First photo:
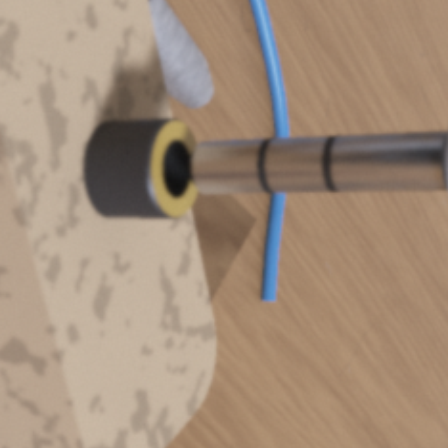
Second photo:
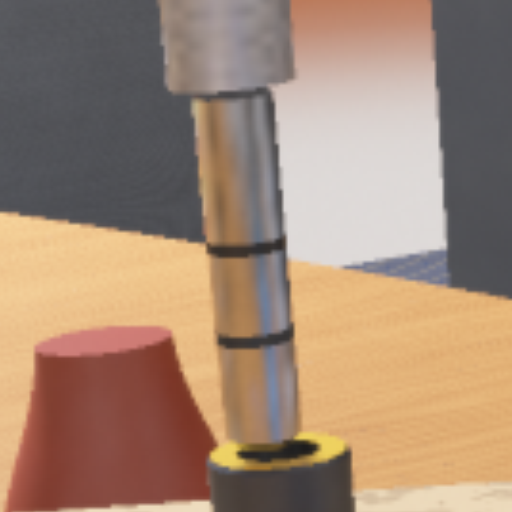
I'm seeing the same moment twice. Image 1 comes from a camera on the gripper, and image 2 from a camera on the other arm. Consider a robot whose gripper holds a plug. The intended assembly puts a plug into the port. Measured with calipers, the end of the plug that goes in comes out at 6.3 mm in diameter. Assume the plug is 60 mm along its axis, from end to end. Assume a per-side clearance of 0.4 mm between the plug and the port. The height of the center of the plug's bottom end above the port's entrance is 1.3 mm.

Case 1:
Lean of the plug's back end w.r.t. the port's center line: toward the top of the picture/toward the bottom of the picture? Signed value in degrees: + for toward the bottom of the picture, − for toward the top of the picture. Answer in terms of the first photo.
-1
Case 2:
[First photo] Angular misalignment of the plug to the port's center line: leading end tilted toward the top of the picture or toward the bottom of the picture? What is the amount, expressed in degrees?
down, 1 degree
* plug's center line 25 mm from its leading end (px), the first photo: (410, 161)
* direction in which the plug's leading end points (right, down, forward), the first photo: [-0.82, 0.00, 0.58]
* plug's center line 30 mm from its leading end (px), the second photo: (231, 83)
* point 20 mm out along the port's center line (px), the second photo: (258, 216)
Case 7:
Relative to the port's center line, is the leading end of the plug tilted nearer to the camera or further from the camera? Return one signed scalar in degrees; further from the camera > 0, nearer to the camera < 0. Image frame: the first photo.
-3
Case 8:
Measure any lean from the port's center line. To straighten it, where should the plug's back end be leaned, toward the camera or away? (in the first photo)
It should be leaned toward the camera.
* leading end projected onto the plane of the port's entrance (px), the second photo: (266, 458)
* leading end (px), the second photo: (265, 443)
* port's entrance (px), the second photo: (278, 450)
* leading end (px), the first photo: (197, 167)
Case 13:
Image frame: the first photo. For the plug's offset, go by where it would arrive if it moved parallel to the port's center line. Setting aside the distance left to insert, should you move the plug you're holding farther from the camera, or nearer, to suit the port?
Nearer
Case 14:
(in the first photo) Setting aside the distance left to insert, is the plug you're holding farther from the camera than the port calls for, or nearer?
Farther
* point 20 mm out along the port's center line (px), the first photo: (339, 167)
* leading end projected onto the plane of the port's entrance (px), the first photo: (187, 167)
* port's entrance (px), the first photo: (176, 168)
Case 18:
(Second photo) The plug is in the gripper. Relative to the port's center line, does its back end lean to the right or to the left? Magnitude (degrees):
0 degrees
